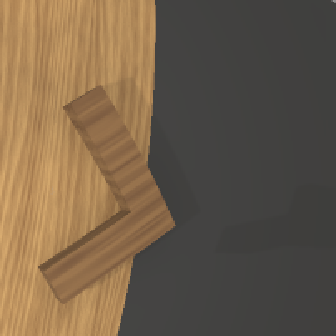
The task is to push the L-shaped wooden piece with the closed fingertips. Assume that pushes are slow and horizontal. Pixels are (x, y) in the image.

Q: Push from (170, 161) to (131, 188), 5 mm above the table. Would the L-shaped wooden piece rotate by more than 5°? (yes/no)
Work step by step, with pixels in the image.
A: In the image, it goes mostly left.
The center of mass is at (111, 202).
The push's line passes through the center of mass.
Pushing left, through the center of mass, slides it with almost no turn.
Answer: no
